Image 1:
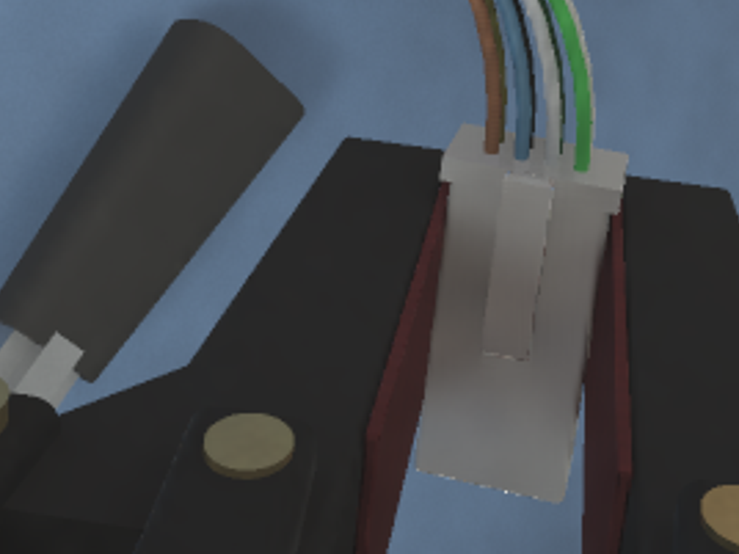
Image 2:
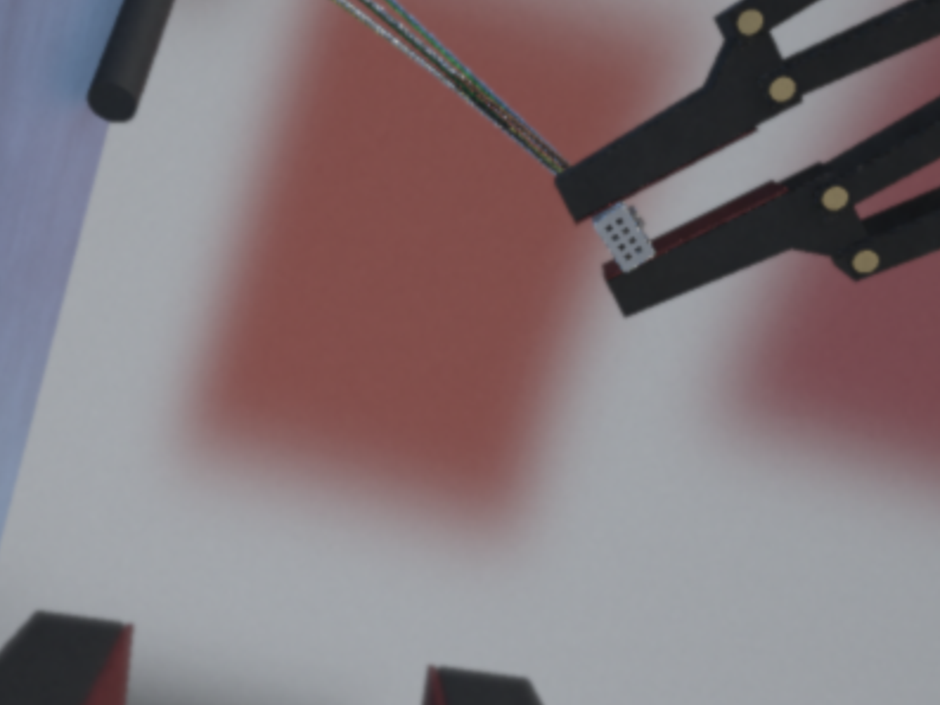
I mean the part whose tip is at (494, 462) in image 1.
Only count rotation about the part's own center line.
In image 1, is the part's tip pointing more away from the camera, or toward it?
away
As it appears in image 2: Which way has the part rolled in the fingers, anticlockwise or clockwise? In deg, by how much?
6 degrees anticlockwise
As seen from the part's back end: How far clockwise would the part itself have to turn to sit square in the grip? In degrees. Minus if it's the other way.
-6
